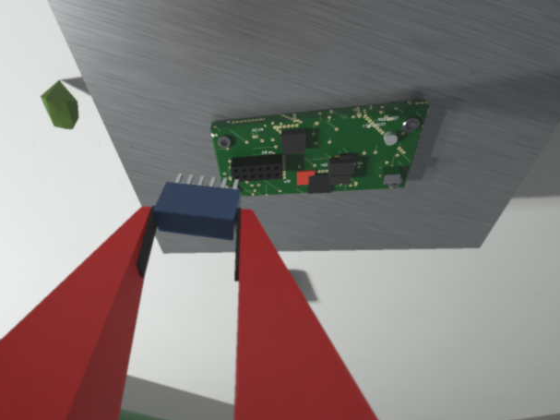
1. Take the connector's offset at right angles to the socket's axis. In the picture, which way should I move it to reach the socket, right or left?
right
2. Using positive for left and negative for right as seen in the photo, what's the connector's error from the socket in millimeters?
+16.7 mm
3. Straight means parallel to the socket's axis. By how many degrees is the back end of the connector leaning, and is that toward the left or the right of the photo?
4°, toward the left.
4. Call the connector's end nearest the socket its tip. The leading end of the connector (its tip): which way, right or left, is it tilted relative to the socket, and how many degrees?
Right, 4°
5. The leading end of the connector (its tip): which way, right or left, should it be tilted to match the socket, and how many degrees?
Left, 4°
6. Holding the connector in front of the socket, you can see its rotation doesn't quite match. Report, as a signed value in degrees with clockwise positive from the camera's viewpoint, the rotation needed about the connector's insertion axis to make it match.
-9 degrees
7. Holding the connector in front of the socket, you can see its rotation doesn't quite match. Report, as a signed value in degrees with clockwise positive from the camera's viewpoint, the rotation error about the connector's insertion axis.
+9 degrees
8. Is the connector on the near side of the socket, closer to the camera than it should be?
Yes
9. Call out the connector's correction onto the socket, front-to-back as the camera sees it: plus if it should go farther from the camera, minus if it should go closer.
+23.3 mm
